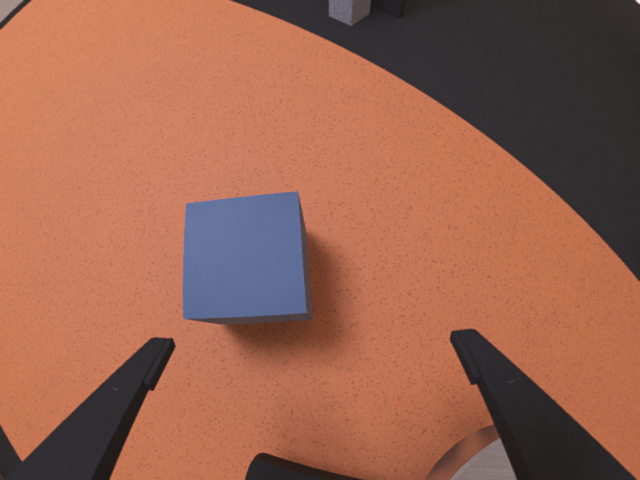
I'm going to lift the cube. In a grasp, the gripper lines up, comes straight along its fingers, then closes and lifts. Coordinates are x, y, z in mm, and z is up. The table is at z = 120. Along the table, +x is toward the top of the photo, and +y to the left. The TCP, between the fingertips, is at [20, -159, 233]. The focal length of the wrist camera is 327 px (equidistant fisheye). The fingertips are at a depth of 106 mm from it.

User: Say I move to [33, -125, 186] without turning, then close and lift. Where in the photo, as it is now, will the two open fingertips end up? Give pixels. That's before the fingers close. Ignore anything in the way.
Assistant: [158, 312] and [345, 311]

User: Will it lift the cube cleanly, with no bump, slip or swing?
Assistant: No.

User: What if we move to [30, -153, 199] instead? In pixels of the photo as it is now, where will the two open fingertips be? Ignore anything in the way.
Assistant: [196, 319] and [410, 313]

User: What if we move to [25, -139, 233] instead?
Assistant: [131, 324] and [394, 324]
